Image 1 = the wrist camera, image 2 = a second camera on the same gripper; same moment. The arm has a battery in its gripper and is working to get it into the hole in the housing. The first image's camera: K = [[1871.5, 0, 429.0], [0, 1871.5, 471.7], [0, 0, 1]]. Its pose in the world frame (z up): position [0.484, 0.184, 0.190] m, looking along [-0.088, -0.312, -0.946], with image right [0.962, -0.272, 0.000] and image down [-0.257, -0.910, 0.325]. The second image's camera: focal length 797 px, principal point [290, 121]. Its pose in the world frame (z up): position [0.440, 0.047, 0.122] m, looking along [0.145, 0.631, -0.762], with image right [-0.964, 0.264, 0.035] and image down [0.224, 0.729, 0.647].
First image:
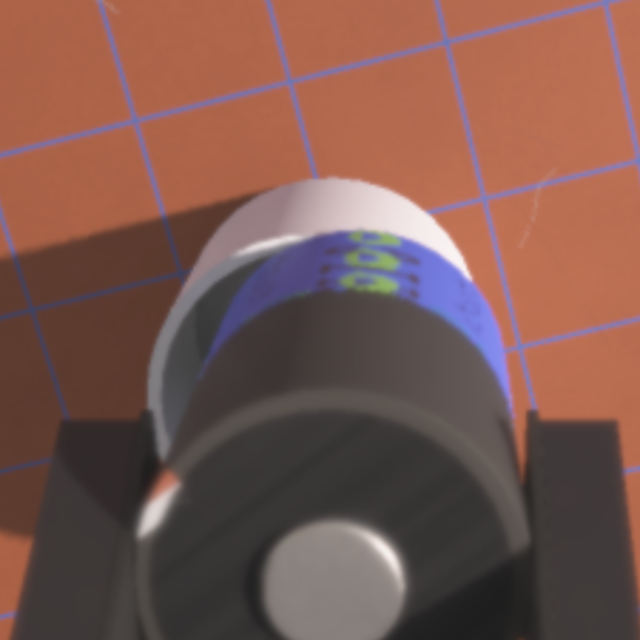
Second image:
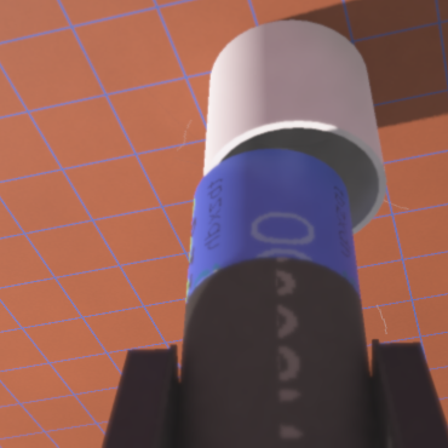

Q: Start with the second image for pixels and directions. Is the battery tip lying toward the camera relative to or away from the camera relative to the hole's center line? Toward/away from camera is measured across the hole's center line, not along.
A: Away
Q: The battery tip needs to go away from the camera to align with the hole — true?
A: No
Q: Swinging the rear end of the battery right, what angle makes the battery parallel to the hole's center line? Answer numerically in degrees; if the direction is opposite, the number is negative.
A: 0
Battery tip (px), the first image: [360, 371]
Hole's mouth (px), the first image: [316, 401]
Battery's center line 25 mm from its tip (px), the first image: [348, 460]
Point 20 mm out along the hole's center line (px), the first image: [302, 473]
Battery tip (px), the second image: [271, 204]
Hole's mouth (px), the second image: [295, 191]
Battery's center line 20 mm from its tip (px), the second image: [273, 301]
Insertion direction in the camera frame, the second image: [-0.04, -0.65, 0.76]
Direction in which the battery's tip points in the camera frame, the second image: [-0.04, -0.65, 0.76]
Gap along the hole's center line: 0 mm
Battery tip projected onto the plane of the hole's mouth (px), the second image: [271, 203]
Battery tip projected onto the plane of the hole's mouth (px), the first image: [360, 371]
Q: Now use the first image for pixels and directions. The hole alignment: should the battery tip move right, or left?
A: Left
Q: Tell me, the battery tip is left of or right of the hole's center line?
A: Right
